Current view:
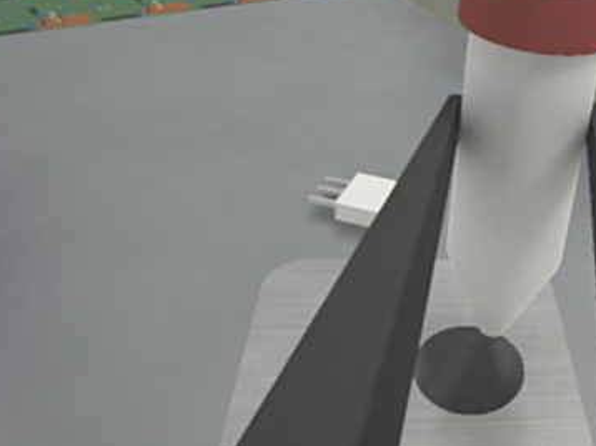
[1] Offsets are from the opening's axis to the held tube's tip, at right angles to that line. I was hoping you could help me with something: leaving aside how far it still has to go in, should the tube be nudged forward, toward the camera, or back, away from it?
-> forward

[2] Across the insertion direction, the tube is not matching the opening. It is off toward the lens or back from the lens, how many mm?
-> Back from the lens, 7.7 mm.

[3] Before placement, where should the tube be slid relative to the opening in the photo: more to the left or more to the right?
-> It should be slid more to the left.
